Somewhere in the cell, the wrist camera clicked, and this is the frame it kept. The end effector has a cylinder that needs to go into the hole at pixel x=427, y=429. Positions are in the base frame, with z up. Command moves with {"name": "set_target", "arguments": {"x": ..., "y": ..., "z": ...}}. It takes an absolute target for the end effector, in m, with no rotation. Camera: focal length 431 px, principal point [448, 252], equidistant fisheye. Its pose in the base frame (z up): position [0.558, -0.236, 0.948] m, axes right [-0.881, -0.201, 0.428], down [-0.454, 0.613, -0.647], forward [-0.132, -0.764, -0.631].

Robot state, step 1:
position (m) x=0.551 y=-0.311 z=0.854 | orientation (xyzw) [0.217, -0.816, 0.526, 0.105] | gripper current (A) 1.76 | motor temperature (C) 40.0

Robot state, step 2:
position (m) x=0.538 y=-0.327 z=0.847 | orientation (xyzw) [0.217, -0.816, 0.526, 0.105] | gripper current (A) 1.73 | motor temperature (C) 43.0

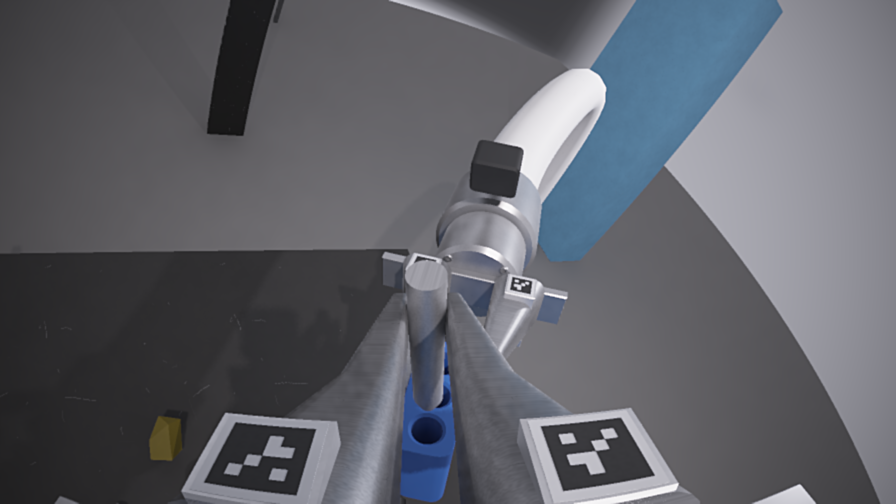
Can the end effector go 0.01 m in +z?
{"name": "set_target", "arguments": {"x": 0.538, "y": -0.327, "z": 0.857}}
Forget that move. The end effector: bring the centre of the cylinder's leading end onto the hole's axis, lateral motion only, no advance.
{"name": "set_target", "arguments": {"x": 0.536, "y": -0.320, "z": 0.848}}
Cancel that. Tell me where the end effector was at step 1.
x=0.551 y=-0.311 z=0.854
